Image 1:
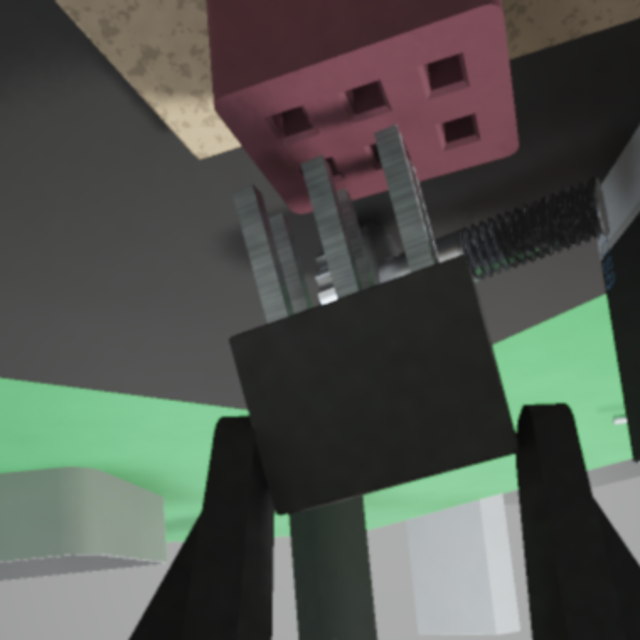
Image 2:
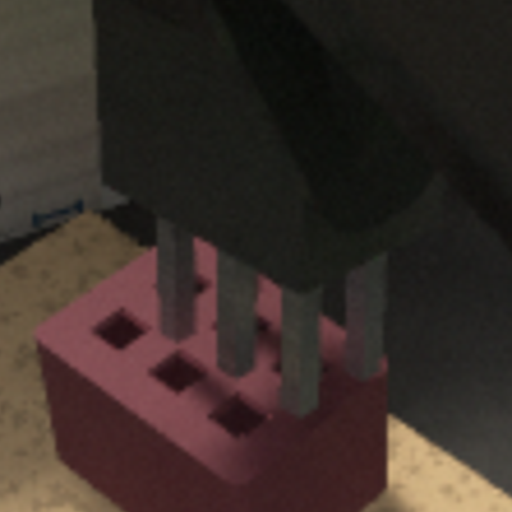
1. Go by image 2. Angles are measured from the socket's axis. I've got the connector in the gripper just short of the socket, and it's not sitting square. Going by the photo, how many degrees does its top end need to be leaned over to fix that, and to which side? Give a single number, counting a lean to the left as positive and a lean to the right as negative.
4°
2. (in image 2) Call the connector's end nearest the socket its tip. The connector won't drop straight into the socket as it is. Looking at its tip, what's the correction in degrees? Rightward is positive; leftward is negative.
+4°
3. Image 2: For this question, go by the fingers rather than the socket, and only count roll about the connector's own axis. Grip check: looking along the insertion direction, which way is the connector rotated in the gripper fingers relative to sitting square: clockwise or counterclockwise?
Counterclockwise
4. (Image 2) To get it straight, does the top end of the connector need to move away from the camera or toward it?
Toward
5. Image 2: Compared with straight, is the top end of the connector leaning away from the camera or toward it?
Away
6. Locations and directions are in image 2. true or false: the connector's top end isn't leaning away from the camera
false
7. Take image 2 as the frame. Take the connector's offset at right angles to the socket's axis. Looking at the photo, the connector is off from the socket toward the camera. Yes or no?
Yes
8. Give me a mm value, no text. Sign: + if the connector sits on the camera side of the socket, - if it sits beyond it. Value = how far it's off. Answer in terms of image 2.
4
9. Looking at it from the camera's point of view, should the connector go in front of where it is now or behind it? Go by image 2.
behind
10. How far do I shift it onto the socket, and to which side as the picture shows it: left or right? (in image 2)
5 mm to the left
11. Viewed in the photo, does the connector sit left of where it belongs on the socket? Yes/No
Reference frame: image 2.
No
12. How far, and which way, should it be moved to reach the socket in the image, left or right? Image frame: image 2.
5 mm left
